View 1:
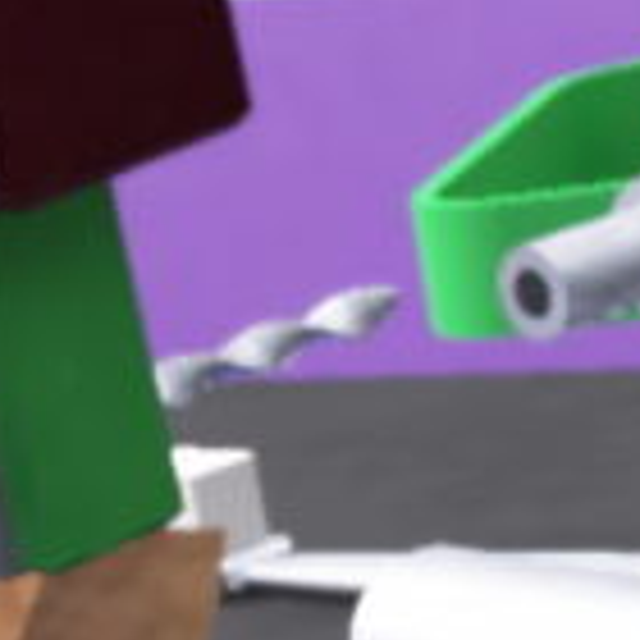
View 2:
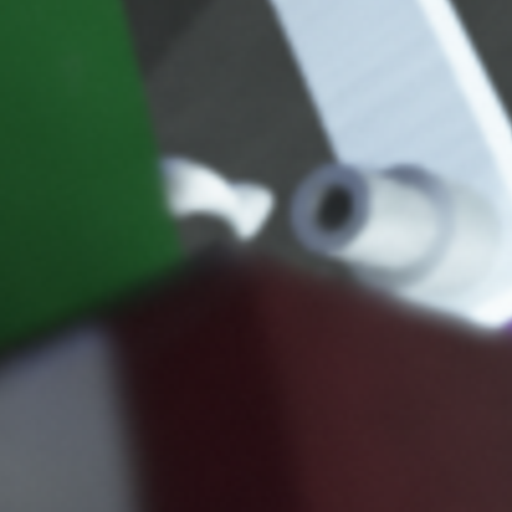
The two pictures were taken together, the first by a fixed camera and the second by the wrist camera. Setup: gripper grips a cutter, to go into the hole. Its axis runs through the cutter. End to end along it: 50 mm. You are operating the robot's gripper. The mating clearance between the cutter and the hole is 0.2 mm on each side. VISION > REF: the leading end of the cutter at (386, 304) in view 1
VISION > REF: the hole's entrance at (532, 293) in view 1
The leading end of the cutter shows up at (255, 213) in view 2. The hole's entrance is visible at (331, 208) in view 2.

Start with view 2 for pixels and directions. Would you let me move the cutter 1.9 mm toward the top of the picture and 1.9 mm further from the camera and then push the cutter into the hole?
Yes. It's already straight, so go ahead.
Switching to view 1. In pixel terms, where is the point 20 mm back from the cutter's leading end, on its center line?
(182, 381)
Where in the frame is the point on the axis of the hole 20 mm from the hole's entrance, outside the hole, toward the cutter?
(335, 360)
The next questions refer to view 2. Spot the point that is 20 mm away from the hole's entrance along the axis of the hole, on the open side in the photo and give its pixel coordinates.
(196, 167)
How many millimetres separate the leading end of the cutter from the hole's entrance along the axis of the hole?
14.1 mm
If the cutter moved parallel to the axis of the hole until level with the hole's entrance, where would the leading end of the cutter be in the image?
(344, 236)
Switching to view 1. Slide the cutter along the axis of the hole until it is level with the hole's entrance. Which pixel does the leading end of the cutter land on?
(525, 258)
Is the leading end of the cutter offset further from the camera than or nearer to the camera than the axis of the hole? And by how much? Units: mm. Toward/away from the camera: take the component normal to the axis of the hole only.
nearer, 0.4 mm
